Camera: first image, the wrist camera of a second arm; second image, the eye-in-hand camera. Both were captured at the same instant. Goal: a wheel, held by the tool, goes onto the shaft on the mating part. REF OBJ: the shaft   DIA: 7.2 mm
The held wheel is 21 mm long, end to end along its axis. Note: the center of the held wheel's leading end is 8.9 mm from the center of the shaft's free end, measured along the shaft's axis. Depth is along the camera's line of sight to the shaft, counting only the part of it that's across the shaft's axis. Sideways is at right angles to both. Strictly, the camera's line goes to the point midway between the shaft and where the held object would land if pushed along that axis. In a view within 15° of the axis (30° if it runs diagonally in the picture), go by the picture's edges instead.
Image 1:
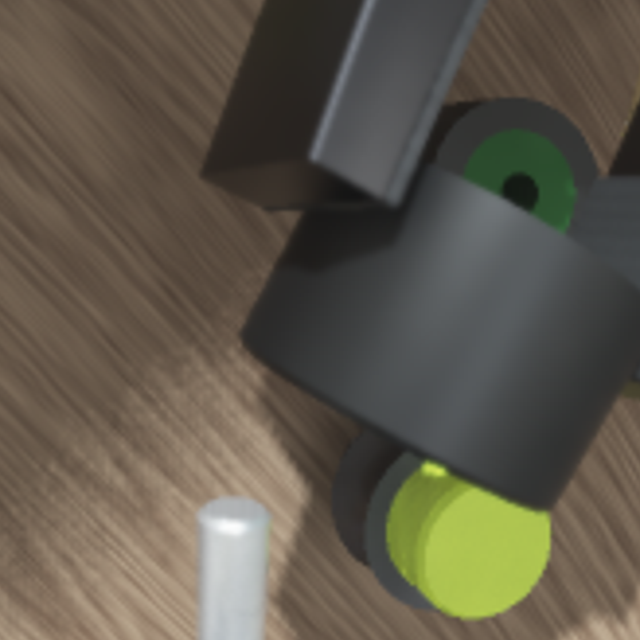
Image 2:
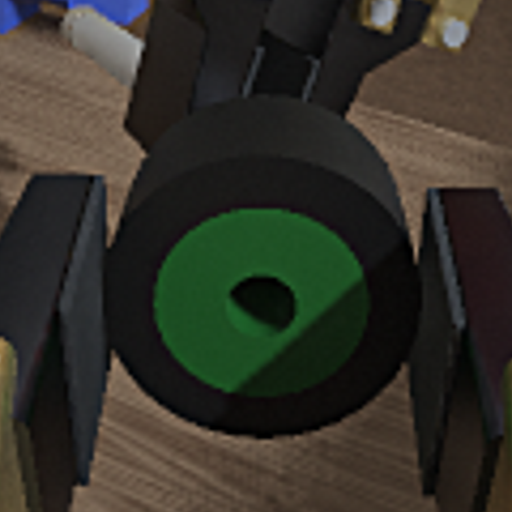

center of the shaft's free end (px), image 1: [234, 509]
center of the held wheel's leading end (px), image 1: [395, 423]
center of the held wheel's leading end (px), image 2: [264, 225]
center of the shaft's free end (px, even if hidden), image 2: [332, 206]
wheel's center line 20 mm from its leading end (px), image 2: [261, 300]
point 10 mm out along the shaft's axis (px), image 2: [369, 233]
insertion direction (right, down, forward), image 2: [-0.46, -0.29, 0.84]
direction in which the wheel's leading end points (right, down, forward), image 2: [-0.01, -0.32, 0.95]
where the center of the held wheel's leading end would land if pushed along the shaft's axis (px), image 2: [234, 200]
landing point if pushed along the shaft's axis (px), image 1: [386, 507]
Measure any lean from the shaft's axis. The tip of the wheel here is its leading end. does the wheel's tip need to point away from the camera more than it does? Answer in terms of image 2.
no
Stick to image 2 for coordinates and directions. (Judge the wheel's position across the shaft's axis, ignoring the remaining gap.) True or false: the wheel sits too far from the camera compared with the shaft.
False
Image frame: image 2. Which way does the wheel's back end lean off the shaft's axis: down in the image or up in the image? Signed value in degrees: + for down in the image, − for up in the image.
17.8
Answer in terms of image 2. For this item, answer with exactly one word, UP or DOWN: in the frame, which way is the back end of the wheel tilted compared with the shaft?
DOWN
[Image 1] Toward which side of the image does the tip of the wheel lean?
Left
